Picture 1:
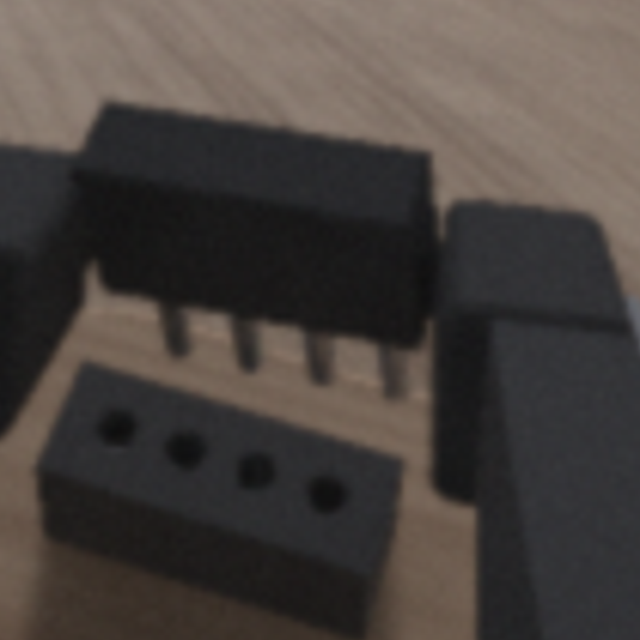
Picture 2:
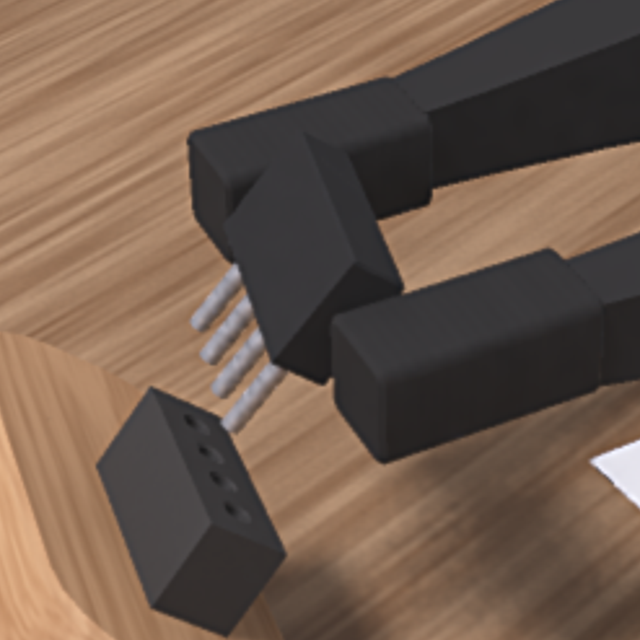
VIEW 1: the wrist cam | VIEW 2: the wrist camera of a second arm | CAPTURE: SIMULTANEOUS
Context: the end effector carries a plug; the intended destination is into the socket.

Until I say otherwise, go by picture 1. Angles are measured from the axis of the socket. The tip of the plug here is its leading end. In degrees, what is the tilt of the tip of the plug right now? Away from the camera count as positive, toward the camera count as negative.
-3°
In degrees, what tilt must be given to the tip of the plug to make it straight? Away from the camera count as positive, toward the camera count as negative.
+3°
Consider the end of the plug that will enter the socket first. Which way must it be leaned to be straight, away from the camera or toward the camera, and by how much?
Away from the camera, 3°
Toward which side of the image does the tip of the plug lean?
Right
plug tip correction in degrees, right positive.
-7
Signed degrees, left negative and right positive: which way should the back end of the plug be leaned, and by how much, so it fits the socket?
+7°
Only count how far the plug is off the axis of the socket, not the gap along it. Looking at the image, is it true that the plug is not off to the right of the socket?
No
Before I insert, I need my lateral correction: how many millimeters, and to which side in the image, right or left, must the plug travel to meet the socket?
4.3 mm, left
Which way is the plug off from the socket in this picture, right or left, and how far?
Right, 4.3 mm
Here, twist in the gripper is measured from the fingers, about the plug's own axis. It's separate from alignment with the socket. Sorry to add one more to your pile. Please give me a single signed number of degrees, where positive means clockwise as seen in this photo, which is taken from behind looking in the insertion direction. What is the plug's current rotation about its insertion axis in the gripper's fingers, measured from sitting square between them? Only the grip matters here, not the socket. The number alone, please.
9
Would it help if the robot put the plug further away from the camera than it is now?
No
